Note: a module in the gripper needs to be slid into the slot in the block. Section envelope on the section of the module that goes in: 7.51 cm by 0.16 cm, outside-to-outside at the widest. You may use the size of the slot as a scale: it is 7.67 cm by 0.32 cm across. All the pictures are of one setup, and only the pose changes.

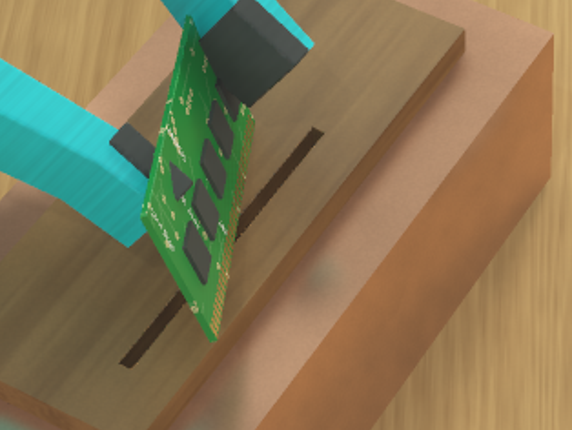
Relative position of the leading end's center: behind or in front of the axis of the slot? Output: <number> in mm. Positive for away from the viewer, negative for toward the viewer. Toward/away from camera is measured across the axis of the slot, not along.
-2.0
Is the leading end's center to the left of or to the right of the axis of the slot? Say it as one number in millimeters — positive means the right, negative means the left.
2.4
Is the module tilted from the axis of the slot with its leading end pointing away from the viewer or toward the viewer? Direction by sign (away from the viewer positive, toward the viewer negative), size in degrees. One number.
-15
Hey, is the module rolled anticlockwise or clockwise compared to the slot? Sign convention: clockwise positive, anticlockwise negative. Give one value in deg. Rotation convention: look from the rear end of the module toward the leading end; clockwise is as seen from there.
-30
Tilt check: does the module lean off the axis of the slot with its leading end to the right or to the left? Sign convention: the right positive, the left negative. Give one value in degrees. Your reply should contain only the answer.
16
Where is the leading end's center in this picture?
(234, 226)
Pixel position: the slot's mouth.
(225, 242)
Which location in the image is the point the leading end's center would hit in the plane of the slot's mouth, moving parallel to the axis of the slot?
(237, 247)

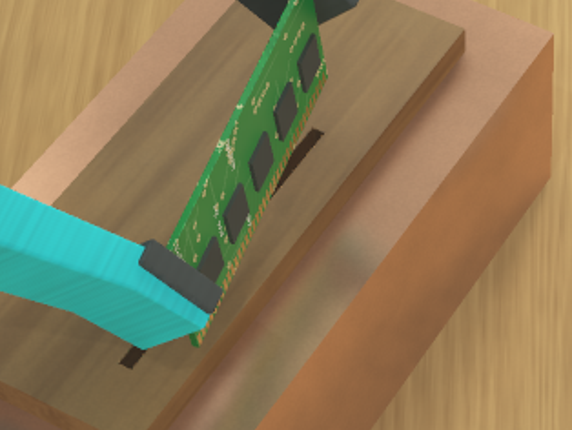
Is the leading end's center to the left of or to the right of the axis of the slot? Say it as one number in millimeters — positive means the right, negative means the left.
9.2
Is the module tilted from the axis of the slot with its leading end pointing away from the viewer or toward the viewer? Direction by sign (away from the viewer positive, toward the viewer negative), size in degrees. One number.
4
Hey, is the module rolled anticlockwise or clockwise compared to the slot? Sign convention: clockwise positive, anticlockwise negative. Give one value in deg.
-11
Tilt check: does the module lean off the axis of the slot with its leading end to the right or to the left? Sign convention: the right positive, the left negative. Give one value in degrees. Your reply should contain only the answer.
4
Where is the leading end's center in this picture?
(263, 206)
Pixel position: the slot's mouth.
(225, 242)
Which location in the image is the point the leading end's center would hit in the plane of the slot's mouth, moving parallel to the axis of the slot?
(267, 240)

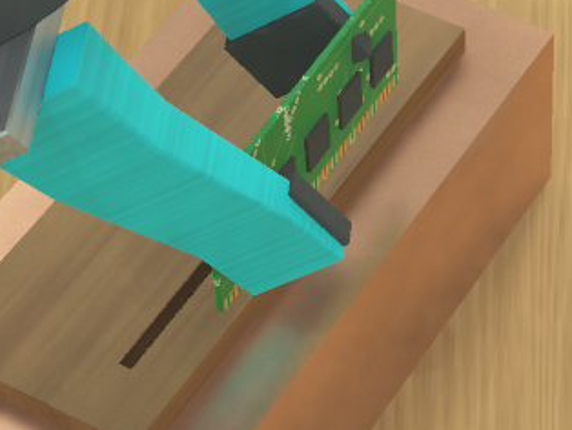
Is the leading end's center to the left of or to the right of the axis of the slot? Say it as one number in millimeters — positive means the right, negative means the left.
20.1
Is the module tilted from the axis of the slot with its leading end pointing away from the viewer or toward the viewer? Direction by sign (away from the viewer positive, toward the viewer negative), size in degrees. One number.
-1
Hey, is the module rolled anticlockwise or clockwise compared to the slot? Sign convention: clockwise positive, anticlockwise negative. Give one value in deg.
-2
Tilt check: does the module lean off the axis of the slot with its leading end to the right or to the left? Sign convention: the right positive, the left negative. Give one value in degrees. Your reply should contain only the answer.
-1
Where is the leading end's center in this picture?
(312, 191)
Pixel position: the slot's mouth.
(225, 242)
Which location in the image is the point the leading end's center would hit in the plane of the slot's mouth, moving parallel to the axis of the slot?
(316, 234)

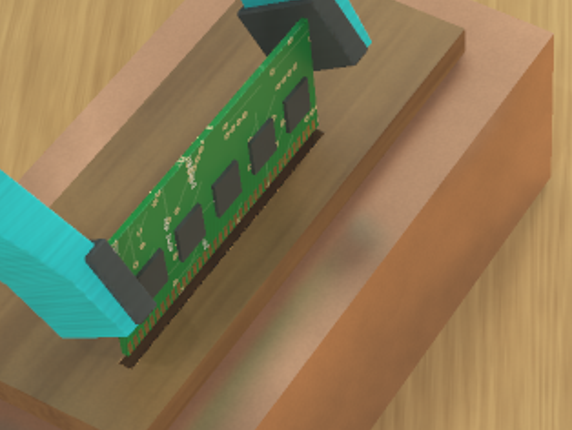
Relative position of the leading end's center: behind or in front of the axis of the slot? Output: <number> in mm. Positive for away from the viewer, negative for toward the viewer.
0.0
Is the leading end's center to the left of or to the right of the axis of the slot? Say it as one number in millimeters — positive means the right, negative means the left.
0.0
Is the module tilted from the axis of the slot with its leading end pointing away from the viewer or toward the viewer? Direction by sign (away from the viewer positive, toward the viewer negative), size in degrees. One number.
0
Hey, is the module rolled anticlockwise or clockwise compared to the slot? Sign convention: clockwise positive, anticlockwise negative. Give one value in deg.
0
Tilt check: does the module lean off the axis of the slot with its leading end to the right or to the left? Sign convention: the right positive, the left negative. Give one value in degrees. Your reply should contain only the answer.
0
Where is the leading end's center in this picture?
(224, 235)
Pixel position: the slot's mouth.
(225, 242)
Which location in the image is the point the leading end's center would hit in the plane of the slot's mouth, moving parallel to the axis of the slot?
(225, 242)

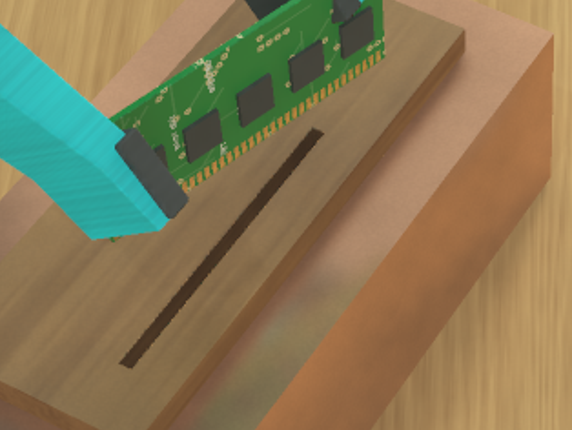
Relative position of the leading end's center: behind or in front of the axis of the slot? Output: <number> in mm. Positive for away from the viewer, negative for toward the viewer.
4.4
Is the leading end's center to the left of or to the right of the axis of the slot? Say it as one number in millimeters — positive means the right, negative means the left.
8.5
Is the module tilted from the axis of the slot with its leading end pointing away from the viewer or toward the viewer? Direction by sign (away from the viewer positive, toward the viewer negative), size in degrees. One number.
3
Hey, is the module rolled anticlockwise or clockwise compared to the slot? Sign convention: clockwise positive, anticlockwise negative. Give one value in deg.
18
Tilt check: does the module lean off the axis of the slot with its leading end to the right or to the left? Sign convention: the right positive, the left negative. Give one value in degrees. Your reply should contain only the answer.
0
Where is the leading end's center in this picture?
(251, 145)
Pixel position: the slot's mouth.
(225, 242)
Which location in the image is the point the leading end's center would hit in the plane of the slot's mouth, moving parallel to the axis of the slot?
(261, 222)
